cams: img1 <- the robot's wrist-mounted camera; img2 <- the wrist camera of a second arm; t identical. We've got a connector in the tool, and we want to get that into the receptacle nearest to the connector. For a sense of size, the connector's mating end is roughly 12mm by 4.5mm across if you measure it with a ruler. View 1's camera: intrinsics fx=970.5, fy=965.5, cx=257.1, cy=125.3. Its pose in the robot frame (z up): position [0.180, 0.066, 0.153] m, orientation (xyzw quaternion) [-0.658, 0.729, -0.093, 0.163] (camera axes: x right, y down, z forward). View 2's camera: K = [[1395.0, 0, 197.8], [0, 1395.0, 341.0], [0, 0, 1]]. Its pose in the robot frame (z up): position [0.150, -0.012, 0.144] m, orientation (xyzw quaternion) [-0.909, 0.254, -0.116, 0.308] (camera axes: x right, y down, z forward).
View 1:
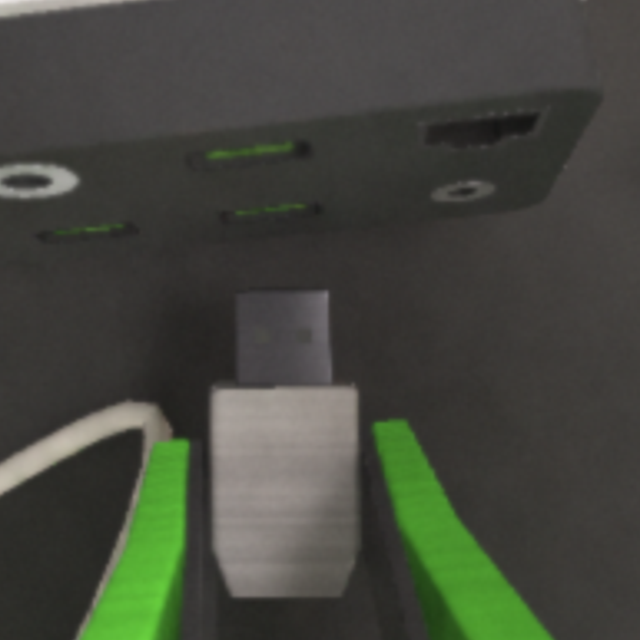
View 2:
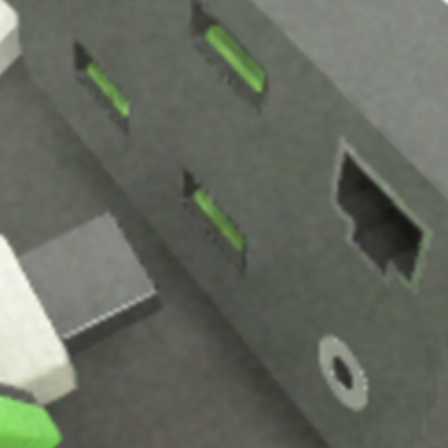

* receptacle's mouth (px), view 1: (271, 213)
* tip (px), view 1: (282, 289)
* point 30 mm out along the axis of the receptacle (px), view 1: (292, 449)
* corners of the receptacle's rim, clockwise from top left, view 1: (221, 213), (318, 202), (320, 213), (226, 223)
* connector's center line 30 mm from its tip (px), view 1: (284, 530)
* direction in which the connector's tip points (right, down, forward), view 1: [-0.01, -0.99, 0.13]
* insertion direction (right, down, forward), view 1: [-0.08, -0.93, 0.36]
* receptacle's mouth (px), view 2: (212, 219)
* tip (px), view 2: (137, 259)
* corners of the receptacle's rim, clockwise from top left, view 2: (184, 167), (245, 239), (241, 271), (182, 199)
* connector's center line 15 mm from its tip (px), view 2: (15, 320)
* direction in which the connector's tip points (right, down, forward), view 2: [0.88, -0.45, 0.13]
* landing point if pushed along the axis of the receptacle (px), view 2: (214, 226)
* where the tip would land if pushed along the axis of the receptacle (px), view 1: (275, 214)
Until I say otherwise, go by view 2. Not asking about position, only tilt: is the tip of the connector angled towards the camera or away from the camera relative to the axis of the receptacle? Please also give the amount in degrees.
towards, 14 degrees
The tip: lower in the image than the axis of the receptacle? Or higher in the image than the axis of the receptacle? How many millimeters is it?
lower, 1 mm
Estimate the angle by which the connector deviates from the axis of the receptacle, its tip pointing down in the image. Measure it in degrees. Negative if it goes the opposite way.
-3
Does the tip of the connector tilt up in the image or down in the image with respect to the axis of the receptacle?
up
